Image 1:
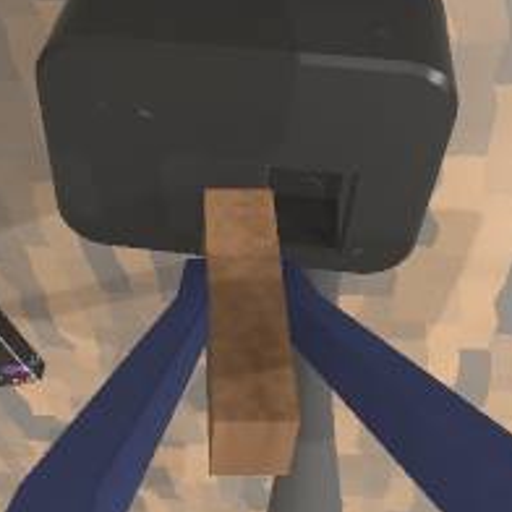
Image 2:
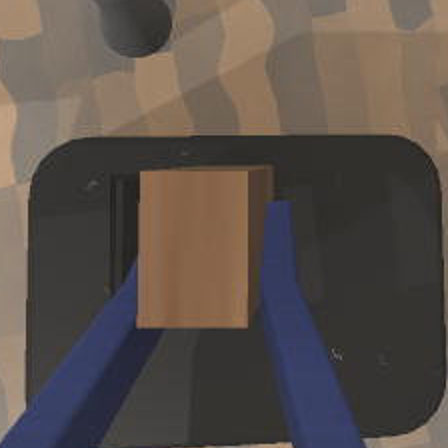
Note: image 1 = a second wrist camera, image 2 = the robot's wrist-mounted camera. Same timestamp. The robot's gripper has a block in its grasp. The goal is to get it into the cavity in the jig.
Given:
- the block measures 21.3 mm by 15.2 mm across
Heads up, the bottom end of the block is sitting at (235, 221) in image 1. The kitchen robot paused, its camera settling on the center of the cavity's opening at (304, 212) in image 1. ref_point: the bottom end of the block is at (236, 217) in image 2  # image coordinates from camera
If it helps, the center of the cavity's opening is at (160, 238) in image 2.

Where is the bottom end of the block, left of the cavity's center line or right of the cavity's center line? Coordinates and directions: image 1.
Left

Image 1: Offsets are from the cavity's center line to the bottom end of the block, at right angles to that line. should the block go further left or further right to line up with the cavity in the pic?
further right

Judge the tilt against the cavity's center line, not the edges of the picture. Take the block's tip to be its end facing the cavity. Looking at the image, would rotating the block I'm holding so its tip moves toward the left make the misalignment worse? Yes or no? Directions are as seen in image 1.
Yes

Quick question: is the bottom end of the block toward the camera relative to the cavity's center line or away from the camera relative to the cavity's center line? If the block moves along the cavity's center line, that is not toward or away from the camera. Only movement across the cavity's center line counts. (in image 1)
Away
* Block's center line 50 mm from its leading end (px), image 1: (249, 414)
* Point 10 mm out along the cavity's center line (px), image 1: (302, 245)
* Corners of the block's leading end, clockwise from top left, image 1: (204, 189), (272, 189), (264, 250), (202, 250)
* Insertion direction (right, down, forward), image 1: [0.16, -0.71, 0.68]
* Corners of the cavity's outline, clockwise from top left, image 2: (115, 179), (205, 177), (205, 297), (114, 300)
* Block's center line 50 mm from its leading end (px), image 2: (200, 243)
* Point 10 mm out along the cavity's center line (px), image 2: (158, 243)
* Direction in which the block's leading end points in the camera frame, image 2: [0.03, 0.11, 0.99]
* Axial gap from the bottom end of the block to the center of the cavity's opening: 1 mm
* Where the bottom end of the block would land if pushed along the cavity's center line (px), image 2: (236, 217)
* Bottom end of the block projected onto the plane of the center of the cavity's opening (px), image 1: (236, 217)

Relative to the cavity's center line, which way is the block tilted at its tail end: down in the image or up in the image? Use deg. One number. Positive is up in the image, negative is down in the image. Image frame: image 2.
0
